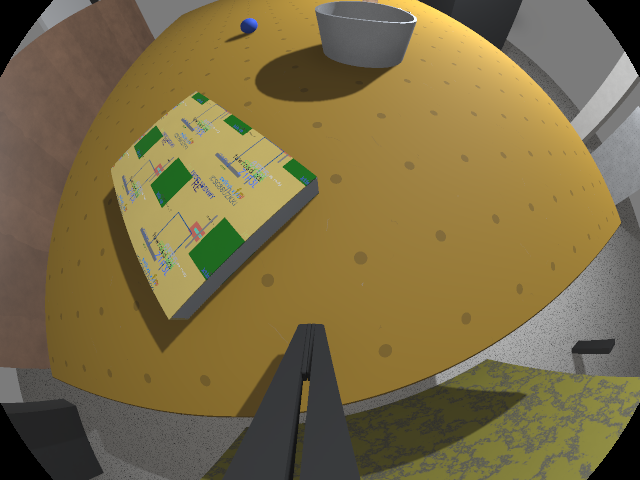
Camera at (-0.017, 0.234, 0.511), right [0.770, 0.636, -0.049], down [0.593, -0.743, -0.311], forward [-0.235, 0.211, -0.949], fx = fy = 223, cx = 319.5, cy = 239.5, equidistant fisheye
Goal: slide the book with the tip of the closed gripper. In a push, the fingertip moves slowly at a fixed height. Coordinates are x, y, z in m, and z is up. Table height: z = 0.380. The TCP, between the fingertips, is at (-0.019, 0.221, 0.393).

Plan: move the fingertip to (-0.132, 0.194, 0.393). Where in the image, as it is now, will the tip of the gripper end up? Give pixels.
(165, 238)

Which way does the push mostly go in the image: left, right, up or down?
left

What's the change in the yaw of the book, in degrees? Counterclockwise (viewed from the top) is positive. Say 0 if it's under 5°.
-18

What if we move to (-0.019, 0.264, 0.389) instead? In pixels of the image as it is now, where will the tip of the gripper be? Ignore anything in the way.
(362, 266)

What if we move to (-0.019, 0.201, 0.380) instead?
(291, 351)
